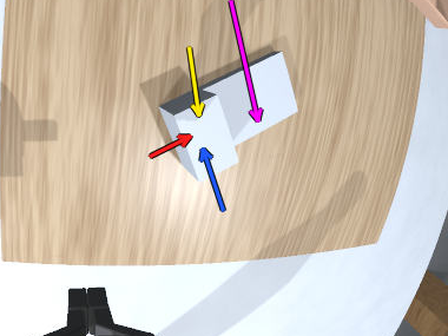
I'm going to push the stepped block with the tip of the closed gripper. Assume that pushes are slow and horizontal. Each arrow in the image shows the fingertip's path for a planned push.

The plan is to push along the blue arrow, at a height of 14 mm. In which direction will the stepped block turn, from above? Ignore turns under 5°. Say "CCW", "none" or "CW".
CW
